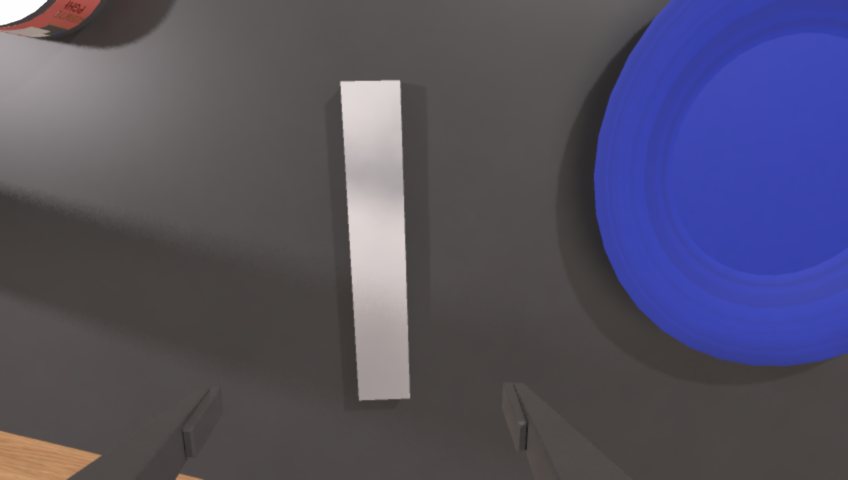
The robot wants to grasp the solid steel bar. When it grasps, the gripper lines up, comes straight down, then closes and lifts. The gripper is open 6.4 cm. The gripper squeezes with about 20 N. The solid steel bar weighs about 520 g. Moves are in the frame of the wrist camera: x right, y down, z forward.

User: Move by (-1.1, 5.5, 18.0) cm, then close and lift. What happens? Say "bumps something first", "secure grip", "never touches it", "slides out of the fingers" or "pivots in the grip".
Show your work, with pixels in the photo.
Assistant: Open fingertips: (328, 395) and (436, 393)
Their height above the table: 0.7 cm
Way in: clear.
The fingers overlap it by 0.6 cm from their tips.
Width at the pads: 2.8 cm
Once gripped, the pads press on it head-on.
Weight: about 520 g
Center of mass: (378, 249), 8.7 cm horizontally from the middle of where it's gripped
That's more twist than the pads can resist.
Answer: pivots in the grip

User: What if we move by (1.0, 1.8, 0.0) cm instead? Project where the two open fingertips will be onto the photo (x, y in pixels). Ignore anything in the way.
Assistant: (266, 478) and (545, 472)

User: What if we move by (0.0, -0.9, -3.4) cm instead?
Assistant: (135, 412) and (535, 404)

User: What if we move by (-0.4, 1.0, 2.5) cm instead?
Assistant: (243, 409) and (473, 404)

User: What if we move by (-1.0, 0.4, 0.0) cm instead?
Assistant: (177, 416) and (457, 411)

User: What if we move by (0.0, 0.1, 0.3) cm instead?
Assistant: (227, 402) and (500, 397)

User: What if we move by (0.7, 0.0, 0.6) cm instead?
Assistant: (263, 391) and (527, 386)

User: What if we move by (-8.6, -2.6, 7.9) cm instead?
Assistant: (80, 265) and (249, 264)
